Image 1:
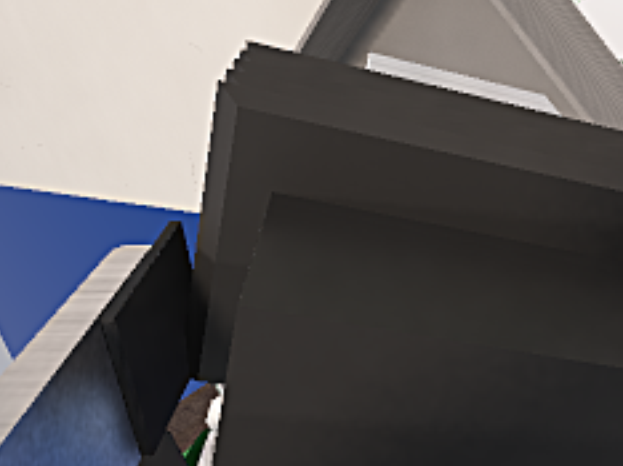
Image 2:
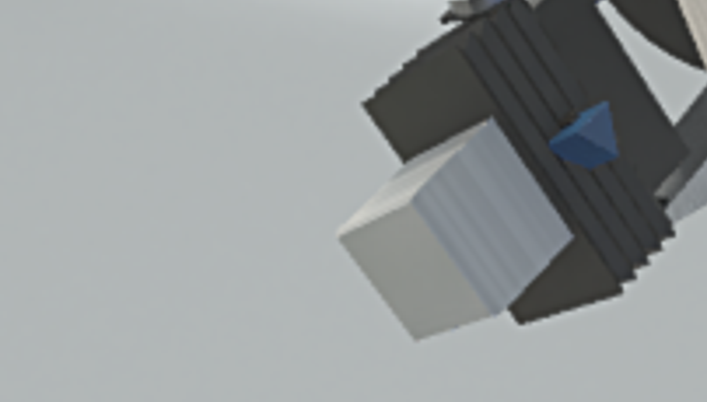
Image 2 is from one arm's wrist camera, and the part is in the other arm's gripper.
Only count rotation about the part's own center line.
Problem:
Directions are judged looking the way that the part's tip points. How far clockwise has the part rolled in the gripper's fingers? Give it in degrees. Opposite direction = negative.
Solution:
16
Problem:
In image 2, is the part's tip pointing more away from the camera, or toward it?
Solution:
toward
